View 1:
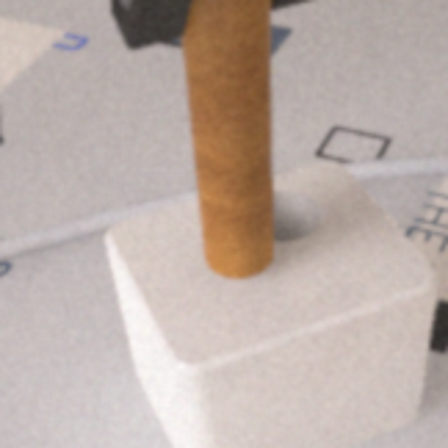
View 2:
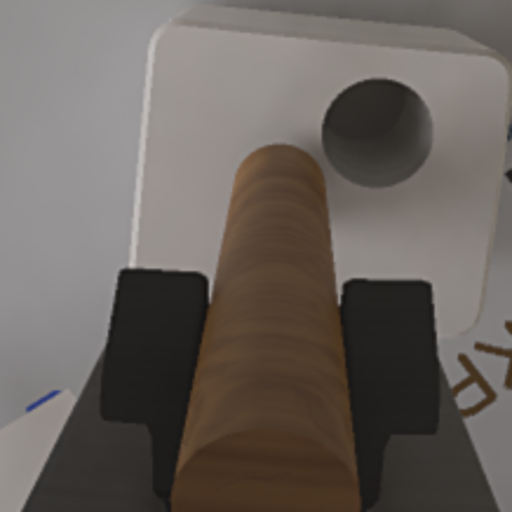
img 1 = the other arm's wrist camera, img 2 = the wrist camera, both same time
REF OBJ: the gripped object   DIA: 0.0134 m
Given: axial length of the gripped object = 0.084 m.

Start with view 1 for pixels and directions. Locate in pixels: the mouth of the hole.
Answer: x=283, y=215
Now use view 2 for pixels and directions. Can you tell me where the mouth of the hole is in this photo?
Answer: x=377, y=133
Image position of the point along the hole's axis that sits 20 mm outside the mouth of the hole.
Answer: x=390, y=160
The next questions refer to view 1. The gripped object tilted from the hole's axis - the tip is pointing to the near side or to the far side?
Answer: far side
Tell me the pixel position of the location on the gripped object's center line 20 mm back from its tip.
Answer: x=234, y=167
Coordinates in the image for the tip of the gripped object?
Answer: x=239, y=254
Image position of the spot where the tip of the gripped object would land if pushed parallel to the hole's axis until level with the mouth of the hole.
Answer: x=240, y=261
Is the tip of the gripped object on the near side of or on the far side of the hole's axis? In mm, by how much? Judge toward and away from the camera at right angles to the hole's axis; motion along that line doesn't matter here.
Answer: near side, 14 mm
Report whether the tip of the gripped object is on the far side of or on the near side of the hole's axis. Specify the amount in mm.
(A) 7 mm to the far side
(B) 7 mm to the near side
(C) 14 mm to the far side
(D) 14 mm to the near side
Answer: D
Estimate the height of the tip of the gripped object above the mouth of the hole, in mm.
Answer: 2 mm
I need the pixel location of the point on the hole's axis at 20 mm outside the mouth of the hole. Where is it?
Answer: x=279, y=127
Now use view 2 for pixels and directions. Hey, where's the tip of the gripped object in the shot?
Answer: x=279, y=187
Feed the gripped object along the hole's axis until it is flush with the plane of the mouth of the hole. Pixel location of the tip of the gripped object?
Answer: x=279, y=185
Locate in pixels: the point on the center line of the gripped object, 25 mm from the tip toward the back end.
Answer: x=277, y=243
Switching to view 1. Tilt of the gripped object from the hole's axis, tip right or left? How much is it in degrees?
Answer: left, 1°
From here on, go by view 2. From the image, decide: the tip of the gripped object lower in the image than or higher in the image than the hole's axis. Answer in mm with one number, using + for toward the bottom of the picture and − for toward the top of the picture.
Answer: +8
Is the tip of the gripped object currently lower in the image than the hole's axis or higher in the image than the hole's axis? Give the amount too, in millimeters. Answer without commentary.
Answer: lower, 8 mm
